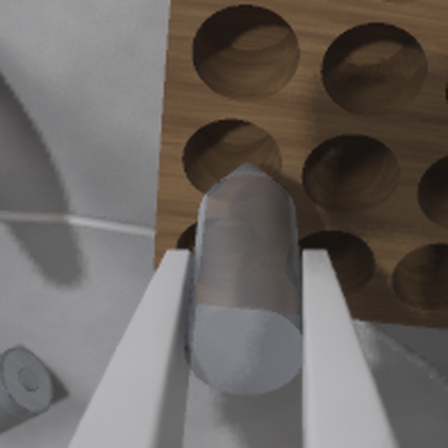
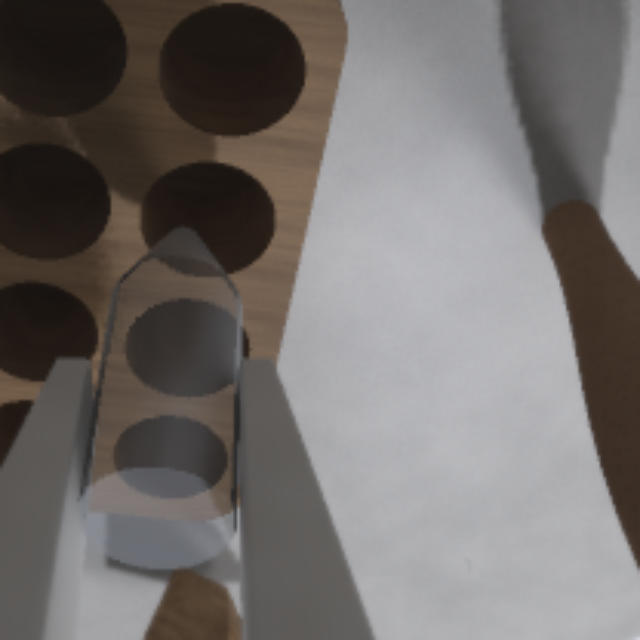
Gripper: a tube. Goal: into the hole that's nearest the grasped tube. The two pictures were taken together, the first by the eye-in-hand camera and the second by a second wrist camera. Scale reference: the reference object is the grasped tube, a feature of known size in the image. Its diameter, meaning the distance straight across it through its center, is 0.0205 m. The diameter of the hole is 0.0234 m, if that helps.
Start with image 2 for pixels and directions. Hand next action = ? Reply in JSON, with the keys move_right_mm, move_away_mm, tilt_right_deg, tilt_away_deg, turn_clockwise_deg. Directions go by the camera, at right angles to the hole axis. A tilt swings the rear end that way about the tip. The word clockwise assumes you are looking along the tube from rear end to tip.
{"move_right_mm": 4.0, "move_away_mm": -0.5, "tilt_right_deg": 2, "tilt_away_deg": -4, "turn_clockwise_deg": 0}
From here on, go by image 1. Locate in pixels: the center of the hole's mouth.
[232, 162]
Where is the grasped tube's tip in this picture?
[248, 172]
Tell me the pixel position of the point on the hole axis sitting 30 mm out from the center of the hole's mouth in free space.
[223, 240]
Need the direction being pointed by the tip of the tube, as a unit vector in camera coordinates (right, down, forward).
[-0.03, -0.62, 0.78]
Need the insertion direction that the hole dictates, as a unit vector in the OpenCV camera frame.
[0.00, -0.67, 0.74]
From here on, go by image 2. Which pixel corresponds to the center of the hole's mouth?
[207, 221]
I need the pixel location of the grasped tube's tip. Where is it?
[183, 239]
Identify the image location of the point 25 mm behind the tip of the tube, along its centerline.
[173, 336]
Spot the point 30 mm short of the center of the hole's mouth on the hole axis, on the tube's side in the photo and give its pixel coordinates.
[205, 326]
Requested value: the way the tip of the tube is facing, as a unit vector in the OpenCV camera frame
[0.03, -0.71, 0.71]
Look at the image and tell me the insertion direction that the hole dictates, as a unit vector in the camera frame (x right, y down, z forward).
[0.00, -0.66, 0.75]
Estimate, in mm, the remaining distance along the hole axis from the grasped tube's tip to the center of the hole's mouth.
5.2 mm
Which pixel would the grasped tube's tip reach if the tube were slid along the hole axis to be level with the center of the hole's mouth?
[184, 223]
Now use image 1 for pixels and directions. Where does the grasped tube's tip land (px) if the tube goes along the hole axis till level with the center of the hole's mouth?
[249, 160]
